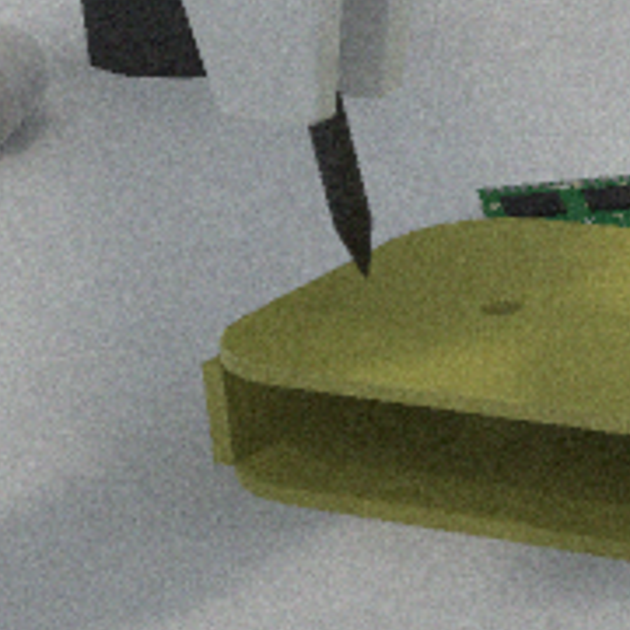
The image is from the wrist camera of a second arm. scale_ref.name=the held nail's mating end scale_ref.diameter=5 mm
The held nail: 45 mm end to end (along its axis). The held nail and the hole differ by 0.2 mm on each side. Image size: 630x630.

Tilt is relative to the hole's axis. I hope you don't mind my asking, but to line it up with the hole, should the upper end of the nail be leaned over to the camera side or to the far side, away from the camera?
Far side
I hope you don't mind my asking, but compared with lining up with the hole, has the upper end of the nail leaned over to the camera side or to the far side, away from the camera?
Camera side
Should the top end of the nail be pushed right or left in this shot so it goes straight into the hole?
Right.
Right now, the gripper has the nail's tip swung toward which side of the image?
Right
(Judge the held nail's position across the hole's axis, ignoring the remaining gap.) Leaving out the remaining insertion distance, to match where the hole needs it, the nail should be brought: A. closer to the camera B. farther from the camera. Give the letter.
A
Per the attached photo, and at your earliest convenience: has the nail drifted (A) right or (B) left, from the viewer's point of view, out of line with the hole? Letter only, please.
B
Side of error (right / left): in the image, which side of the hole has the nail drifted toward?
Left
